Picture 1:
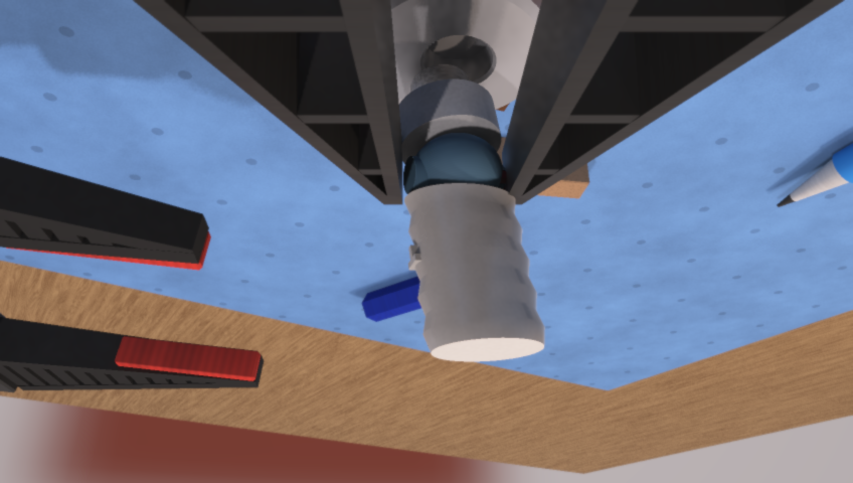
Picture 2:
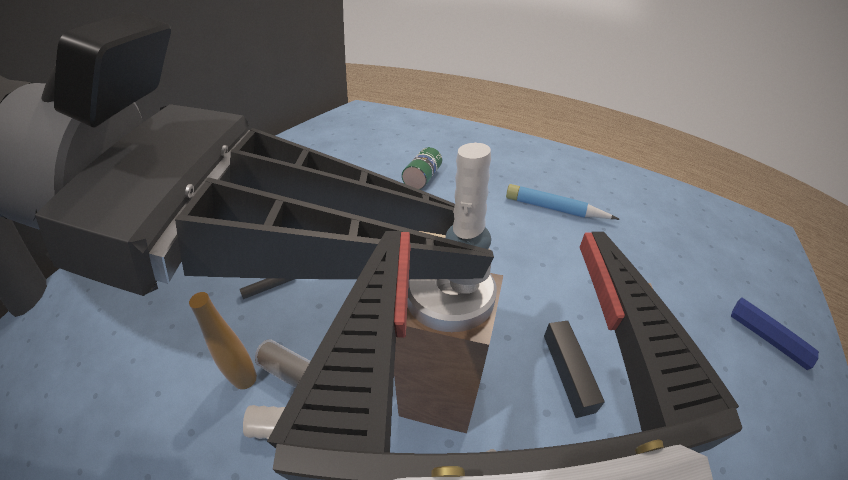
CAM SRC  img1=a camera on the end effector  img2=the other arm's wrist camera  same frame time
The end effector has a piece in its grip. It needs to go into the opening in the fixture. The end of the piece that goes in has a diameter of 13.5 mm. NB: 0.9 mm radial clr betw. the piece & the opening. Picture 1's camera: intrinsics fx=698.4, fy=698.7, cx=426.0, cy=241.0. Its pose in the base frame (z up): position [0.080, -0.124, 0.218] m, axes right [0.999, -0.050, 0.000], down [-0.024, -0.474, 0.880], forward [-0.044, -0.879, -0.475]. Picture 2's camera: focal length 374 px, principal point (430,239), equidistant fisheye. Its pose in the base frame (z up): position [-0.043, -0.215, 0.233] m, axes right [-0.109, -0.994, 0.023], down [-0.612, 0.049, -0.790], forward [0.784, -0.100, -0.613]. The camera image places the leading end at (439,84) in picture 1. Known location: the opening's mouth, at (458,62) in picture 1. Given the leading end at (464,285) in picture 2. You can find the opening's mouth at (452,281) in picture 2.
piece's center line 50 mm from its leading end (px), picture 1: (476,283)
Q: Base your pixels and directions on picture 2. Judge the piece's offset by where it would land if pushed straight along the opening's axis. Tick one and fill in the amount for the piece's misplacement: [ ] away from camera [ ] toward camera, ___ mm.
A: Toward camera, 3.2 mm
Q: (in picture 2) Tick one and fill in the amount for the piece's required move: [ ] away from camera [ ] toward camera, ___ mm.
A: Away from camera, 3.2 mm
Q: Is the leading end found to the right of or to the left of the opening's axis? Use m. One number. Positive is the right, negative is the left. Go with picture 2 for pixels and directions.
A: 0.0057
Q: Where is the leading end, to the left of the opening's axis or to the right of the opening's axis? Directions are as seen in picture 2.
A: right
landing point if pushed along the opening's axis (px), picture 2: (464,287)
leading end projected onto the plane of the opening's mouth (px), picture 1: (439,78)
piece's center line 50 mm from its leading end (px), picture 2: (472,182)
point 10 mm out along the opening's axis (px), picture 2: (454,265)
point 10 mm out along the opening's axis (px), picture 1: (459,98)
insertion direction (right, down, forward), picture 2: [-0.02, 0.79, 0.61]
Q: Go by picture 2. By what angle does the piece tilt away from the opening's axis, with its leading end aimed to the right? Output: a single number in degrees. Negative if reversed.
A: 1
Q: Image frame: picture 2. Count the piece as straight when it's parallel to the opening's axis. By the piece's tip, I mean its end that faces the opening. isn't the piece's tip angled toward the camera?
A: yes
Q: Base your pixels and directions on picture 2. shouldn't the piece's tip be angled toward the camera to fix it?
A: no
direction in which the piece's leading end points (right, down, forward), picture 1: [-0.14, -0.87, 0.47]
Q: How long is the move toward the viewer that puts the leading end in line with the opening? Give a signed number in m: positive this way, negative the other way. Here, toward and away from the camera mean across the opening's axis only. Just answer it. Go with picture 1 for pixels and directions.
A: 0.0048
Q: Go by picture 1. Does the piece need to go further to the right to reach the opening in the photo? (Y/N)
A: Y
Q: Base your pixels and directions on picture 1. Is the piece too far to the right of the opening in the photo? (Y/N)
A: N
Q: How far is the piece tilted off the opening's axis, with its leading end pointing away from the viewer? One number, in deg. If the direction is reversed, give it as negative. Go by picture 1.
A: 0
